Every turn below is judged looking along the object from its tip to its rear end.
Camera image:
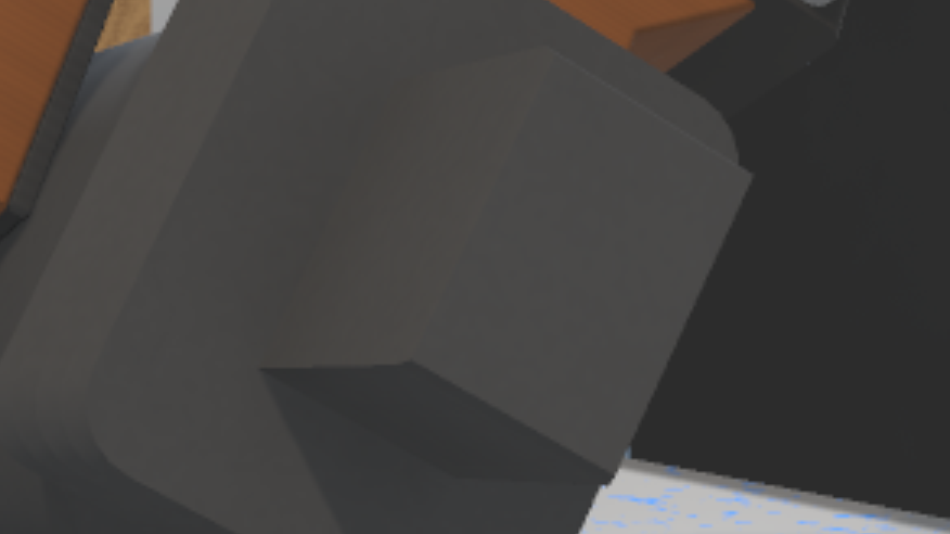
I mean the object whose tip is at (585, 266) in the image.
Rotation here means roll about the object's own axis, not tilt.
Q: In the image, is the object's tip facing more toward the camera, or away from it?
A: toward
